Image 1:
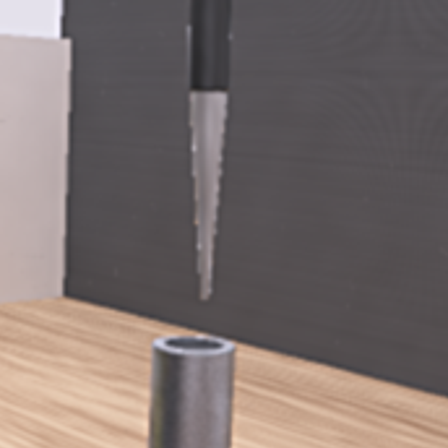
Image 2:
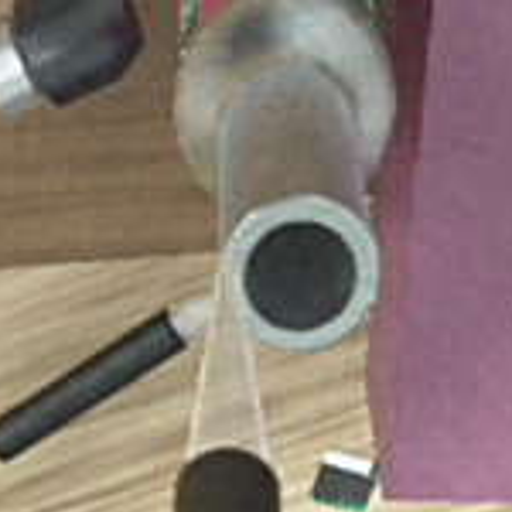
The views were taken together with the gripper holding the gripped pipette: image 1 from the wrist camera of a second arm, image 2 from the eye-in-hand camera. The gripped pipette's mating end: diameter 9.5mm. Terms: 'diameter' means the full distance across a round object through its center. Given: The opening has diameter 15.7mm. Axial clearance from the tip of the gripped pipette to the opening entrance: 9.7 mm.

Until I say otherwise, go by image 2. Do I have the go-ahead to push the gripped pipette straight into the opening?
Not yet. Move the gripped pipette 9.5 mm right and 7.2 mm to the far side. Then slide it straight in.
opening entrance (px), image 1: (194, 344)
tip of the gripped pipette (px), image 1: (204, 299)
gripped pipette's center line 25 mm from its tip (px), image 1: (206, 205)
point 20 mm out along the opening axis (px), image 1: (197, 266)
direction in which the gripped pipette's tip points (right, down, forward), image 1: [-0.01, 0.99, 0.13]
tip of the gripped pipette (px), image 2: (227, 259)
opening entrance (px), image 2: (300, 277)
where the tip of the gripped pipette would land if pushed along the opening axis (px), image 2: (227, 229)
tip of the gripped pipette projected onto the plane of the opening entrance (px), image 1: (203, 335)
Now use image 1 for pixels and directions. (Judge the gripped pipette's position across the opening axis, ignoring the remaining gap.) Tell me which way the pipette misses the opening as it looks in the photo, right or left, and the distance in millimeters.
Right, 2.3 millimeters
